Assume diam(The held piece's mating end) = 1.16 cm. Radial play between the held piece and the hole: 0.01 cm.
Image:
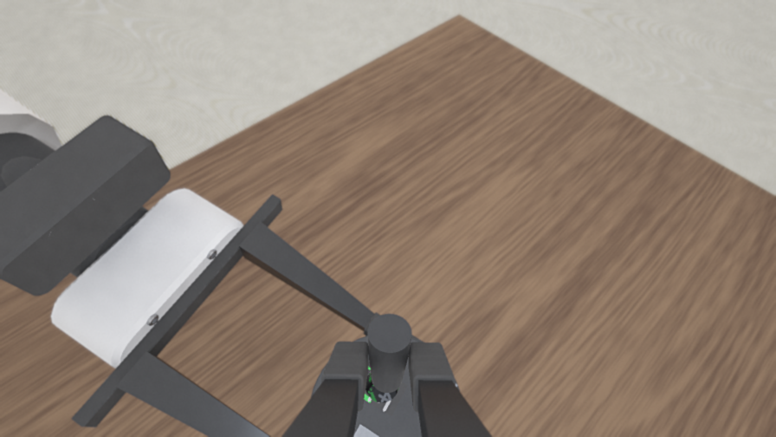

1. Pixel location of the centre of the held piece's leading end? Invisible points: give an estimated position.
(387, 377)
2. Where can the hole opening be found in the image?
(382, 384)
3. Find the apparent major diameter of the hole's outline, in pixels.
36
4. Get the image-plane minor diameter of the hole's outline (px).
34
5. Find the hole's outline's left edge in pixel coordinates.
(364, 384)
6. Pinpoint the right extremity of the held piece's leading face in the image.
(402, 377)
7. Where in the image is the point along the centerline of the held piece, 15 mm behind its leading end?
(388, 353)
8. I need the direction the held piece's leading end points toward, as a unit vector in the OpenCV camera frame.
[-0.03, 0.73, 0.68]
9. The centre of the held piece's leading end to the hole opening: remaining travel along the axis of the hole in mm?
Hard to tell when looking along the axis: probably 2 to 19 mm. A look from the side would settle it.
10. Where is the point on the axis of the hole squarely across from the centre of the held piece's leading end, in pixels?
(382, 376)
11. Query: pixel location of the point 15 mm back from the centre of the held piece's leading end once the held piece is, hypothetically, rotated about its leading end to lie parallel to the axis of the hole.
(387, 366)
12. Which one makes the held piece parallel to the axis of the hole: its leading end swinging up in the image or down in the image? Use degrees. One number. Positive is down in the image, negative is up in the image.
-15
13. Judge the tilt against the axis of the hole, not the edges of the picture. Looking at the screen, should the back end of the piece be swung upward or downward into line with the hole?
downward
